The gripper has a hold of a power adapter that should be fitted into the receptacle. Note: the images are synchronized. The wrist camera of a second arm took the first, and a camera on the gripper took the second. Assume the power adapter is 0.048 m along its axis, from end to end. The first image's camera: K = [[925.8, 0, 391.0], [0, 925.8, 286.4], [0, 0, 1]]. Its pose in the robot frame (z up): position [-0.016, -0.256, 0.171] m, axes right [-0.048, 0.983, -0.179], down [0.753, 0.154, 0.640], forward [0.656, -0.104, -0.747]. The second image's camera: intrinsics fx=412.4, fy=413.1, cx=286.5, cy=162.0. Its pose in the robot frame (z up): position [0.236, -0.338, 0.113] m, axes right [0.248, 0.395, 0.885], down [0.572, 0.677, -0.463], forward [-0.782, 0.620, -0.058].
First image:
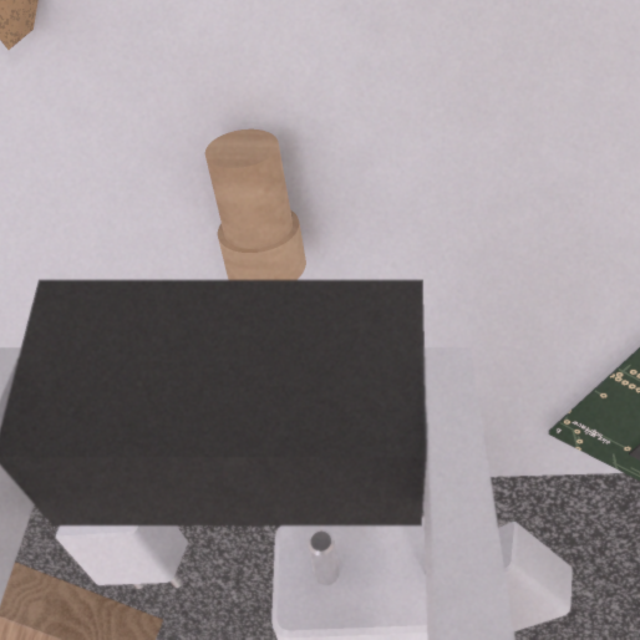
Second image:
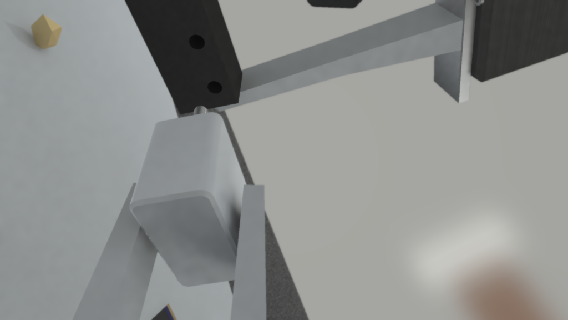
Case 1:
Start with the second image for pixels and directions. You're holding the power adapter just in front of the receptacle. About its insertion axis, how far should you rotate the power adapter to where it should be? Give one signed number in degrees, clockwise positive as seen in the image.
-2.1°
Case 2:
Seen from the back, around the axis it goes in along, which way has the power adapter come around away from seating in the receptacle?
Clockwise
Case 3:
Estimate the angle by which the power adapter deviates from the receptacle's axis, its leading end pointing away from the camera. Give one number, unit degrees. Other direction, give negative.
+0.9
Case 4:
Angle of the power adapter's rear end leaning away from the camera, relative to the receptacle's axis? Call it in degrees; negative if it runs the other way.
-0.9
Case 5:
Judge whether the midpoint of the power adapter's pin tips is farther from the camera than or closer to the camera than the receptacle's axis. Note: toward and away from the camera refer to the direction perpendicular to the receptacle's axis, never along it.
farther
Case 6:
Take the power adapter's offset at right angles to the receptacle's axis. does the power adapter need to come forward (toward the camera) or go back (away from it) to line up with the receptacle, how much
forward, 11.0 mm
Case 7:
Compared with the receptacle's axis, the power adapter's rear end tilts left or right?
right
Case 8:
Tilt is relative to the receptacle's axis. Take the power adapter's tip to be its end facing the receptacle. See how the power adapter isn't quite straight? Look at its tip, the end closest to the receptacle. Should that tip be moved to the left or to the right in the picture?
Right
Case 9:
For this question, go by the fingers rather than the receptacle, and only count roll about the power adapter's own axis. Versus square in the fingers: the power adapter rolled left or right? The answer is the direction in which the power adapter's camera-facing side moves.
left
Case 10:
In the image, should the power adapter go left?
Yes
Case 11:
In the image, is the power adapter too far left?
No
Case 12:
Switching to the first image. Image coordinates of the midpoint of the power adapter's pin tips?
(380,539)
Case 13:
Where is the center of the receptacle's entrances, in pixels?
(286,481)
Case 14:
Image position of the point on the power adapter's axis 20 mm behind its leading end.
(382,581)
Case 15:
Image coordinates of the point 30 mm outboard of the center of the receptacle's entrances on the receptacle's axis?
(303,550)
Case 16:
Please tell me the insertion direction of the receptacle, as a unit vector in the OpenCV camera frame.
[0.00, -0.56, -0.83]
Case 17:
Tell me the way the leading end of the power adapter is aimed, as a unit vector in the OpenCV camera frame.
[-0.01, -0.59, -0.81]
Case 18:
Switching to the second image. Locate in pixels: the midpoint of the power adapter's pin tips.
(210,132)
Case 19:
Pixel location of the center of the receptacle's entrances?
(206,65)
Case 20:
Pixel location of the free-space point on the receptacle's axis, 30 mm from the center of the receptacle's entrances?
(193,113)
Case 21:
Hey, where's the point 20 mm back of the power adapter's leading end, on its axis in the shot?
(204,172)
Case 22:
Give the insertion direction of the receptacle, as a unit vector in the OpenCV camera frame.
[-0.01, -0.67, 0.74]
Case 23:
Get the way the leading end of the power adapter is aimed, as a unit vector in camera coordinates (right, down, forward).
[-0.05, -0.67, 0.74]
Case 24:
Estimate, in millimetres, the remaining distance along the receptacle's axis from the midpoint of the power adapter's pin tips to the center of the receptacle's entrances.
23.8 mm
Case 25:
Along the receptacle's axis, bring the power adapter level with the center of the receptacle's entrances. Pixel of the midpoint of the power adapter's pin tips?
(217,94)
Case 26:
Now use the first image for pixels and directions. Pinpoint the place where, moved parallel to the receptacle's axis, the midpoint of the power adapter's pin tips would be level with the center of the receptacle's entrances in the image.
(378,481)
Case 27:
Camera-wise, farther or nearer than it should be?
Nearer
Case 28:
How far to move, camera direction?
2.2 mm away from the camera.
